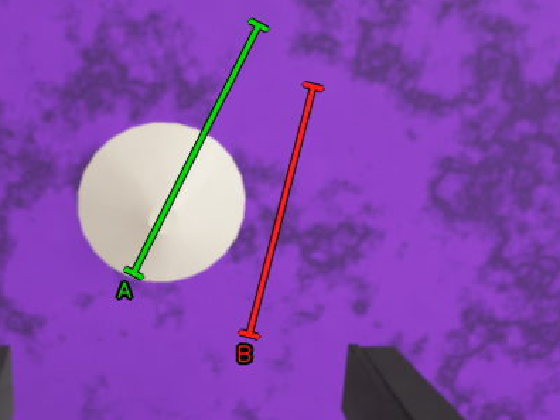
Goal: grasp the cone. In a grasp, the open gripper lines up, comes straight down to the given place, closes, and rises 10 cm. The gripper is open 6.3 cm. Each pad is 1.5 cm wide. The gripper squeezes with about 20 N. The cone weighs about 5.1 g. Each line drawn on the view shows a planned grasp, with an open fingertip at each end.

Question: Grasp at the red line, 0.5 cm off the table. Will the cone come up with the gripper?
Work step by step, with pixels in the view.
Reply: Open fingertips: [249, 334] and [313, 86]
Way in: clear.
Between the pads: nothing. They close 0.8 cm to the side of it.
Answer: No.
